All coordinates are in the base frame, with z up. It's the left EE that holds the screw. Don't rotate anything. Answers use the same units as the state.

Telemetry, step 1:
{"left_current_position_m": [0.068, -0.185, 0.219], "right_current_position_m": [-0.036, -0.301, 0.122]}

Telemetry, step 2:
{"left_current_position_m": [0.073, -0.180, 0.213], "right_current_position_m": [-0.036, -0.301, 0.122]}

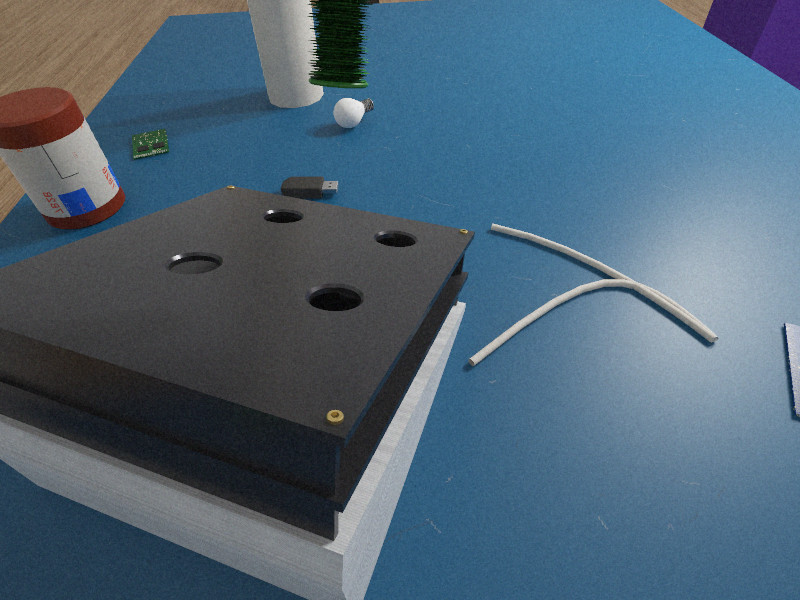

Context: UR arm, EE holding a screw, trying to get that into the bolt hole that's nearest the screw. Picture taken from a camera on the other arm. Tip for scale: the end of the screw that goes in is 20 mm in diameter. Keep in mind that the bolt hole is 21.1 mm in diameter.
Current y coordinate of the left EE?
-0.180
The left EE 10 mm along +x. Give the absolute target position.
[0.083, -0.180, 0.213]
